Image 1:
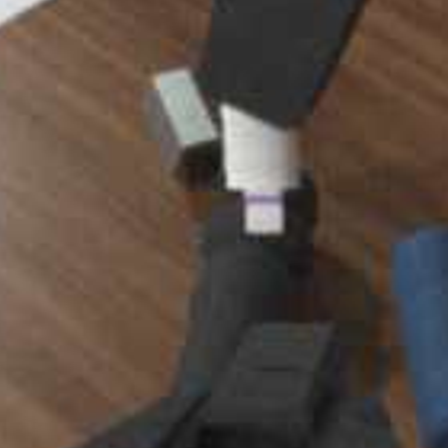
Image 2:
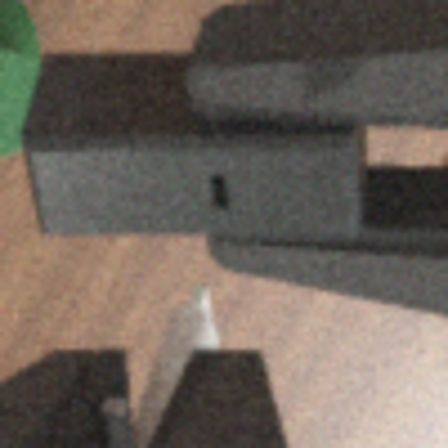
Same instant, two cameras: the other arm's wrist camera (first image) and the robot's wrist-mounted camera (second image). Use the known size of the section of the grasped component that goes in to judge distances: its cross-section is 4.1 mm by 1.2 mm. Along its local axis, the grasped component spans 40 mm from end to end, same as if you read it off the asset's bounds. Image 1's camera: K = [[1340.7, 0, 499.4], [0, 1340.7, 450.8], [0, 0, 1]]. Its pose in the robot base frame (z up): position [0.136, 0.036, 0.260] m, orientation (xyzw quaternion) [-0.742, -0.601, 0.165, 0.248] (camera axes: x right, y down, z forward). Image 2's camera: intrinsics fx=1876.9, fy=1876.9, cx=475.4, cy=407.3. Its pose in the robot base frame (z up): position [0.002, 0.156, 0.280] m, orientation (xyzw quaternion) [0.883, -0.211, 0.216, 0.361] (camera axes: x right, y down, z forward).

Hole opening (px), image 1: [275, 369]
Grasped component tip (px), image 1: [265, 231]
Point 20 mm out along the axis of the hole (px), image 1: [263, 203]
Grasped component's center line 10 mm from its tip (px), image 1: [261, 142]
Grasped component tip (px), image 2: [202, 300]
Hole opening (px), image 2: [219, 191]
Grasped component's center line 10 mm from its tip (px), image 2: [181, 371]
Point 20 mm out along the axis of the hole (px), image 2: [198, 323]
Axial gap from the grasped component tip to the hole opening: 16.8 mm
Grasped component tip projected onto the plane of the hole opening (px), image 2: [219, 191]
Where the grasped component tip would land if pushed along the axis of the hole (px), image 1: [275, 369]
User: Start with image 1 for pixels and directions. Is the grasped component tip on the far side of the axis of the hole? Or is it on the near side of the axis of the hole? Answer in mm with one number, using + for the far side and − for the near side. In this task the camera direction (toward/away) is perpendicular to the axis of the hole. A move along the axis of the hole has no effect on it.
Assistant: 0.0
